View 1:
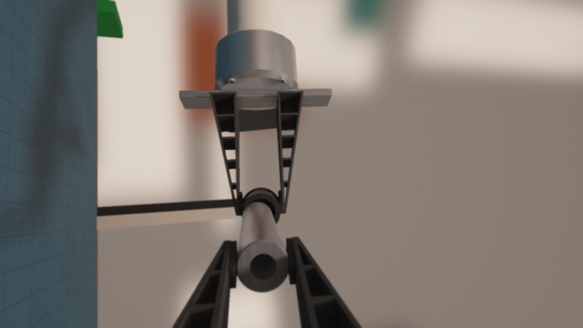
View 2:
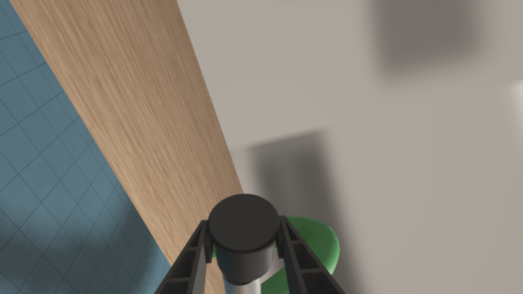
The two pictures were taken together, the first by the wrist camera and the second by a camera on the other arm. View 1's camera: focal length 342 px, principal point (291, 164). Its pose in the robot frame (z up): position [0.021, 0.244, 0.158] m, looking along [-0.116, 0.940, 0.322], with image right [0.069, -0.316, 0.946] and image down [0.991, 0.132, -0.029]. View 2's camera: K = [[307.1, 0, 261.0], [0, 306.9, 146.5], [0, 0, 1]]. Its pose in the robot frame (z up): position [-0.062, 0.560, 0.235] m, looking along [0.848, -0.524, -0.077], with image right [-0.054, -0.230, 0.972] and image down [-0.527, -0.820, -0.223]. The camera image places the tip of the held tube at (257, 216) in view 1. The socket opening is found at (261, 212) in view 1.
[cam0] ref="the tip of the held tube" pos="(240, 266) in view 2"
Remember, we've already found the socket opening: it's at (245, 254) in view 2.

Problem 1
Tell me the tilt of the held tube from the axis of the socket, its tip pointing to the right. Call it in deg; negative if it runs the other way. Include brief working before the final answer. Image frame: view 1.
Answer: Tip at (257, 216)
50 mm back along its center line: (259, 236)
If it were straight, that would be at (256, 236)
The difference has a component of 2.7 px to the right
At about 2.24 px/mm, that's 2.7 / 2.24 = 1.2 mm
Its back end leans asin(1.2 / 50) = 1° that way, so its tip points to the left
Answer: -1
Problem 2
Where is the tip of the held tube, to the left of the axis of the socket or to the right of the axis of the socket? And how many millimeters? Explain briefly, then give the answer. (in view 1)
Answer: Tip at (257, 216), socket at (261, 212)
Gap along the axis ≈ 10.8 mm
Pushed straight in, it lands at (257, 213)
Its miss has a component of 3.6 px to the left
Scale that way ≈ 1.6 px/mm
Offset = 3.6 / 1.6 = 2.2 mm
Answer: 2.2 mm left
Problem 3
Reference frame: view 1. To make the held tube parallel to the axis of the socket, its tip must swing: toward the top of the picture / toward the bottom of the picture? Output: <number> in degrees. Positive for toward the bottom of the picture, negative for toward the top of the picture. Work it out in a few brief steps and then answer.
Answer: Tip at (257, 216)
50 mm back along its center line: (259, 236)
If it were straight, that would be at (256, 236)
The difference has a component of 0.2 px toward the top of the picture
At about 2.22 px/mm, that's 0.2 / 2.22 = 0.1 mm
Its back end leans asin(0.1 / 50) = 0° that way
Answer: 0
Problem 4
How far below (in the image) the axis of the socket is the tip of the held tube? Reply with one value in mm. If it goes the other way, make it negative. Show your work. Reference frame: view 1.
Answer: Tip at (257, 216), socket at (261, 212)
Gap along the axis ≈ 10.8 mm
Pushed straight in, it lands at (257, 213)
Its miss has a component of 0.9 px toward the bottom of the picture
Scale that way ≈ 1.59 px/mm
Offset = 0.9 / 1.59 = 0.6 mm
Answer: 0.6
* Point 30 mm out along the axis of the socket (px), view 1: (261, 221)
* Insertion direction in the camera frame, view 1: [-0.09, -0.02, 1.00]
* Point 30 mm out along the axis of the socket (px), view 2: (246, 287)
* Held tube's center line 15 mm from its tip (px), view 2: (242, 282)
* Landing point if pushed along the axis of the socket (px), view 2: (239, 253)
